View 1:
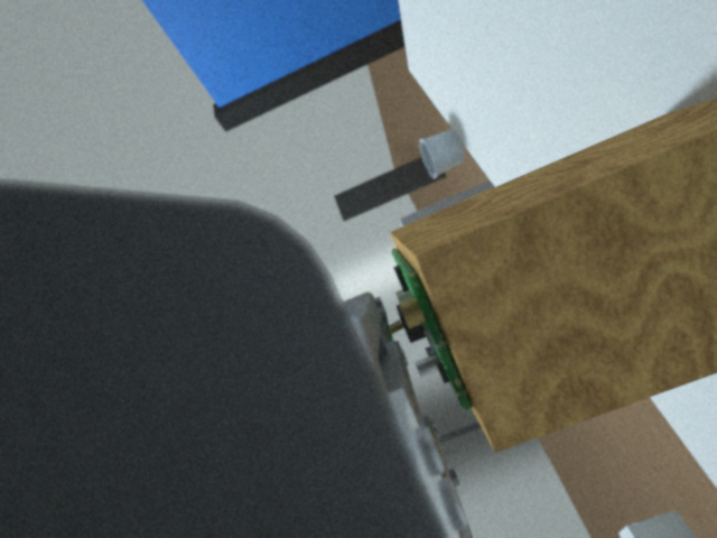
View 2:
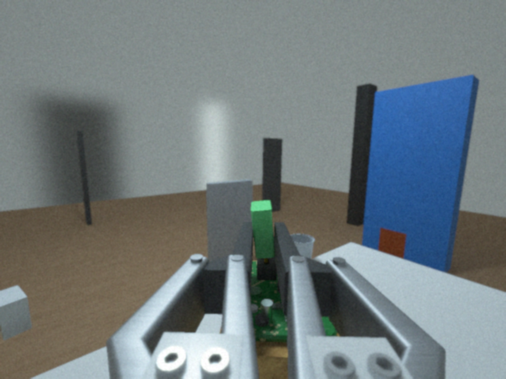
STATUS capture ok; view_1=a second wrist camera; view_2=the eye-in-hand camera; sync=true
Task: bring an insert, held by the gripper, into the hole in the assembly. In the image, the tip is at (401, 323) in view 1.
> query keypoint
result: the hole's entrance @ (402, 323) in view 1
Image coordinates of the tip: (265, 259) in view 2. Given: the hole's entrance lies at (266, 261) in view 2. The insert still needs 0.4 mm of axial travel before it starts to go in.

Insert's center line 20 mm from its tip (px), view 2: (263, 228)
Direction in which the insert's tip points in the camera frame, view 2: [0.09, 0.98, 0.20]
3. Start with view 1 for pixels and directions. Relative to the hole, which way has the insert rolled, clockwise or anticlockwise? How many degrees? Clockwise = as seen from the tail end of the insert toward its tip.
Hard to tell from this view: probably between 19 deg clockwise and 9 deg anticlockwise. A closer look or another angle would help.
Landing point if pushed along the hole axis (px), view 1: (402, 323)
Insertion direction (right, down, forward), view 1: [0.92, -0.39, -0.08]
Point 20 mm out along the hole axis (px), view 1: (357, 341)
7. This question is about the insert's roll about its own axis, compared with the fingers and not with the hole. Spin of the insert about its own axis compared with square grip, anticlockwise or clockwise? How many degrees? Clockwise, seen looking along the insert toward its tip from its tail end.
Unclear from this view: somewhere between 23 deg clockwise and 5 deg anticlockwise. I'd look again from closer, or from another side.
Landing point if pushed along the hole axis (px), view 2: (265, 260)
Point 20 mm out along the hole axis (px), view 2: (267, 229)
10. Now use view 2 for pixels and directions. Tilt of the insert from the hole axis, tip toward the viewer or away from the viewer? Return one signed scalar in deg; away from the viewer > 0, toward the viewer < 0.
3
